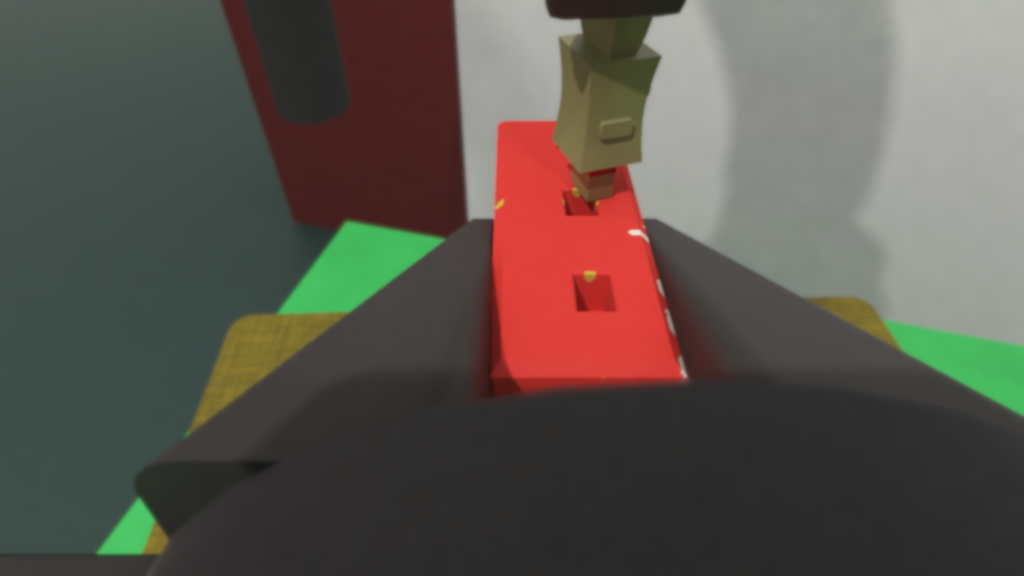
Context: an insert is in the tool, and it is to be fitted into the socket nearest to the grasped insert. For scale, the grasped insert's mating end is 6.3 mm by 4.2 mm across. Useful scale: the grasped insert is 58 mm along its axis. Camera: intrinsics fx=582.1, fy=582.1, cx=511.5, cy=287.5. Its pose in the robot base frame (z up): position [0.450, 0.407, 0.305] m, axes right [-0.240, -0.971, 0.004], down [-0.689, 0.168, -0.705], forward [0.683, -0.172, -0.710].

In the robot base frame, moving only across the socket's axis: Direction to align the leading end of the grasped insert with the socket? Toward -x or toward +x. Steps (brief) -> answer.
Move to the right ≈ -1.4 mm, along [-0.38, -0.92, 0.01]
Move away from the viewer ≈ -3.3 mm, along [0.92, -0.38, -0.05]
x: -1.4 × -0.38 + -3.3 × 0.92 = -2.5 mm
So: -x
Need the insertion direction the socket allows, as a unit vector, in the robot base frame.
[-0.05, 0.01, -1.00]
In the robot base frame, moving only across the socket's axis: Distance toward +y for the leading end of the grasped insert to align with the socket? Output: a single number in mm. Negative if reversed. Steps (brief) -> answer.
Move to the right ≈ -1.4 mm, along [-0.38, -0.92, 0.01]
Move away from the viewer ≈ -3.3 mm, along [0.92, -0.38, -0.05]
y: -1.4 × -0.92 + -3.3 × -0.38 = 2.5 mm
So: 2.5
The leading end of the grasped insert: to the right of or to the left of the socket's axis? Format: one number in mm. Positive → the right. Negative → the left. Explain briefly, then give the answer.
Tip at [590, 189], socket at [580, 201]
Gap along the axis ≈ 0.2 mm
Pushed straight in, it lands at [590, 190]
Its miss has a component of 8.9 px to the right
Scale that way ≈ 6.44 px/mm
Offset = 8.9 / 6.44 = 1.4 mm
So: 1.4
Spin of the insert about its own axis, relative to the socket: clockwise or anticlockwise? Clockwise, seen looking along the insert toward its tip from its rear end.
anticlockwise
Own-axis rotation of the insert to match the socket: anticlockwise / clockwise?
clockwise
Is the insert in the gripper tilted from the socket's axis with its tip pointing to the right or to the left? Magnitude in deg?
1° left
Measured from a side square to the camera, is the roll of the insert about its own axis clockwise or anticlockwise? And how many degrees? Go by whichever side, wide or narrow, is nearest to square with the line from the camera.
29° anticlockwise
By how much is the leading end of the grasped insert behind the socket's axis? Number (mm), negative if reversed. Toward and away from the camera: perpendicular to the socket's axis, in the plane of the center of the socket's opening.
3.3
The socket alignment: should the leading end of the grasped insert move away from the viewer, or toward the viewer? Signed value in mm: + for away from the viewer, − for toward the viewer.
-3.3
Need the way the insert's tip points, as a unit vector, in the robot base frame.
[-0.03, 0.02, -1.00]
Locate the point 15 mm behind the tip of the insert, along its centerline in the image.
[601, 99]
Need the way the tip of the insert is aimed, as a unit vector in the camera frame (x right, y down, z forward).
[-0.01, 0.73, 0.68]
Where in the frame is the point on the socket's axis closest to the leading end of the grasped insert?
[580, 200]
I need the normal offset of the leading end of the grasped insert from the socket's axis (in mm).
3.6
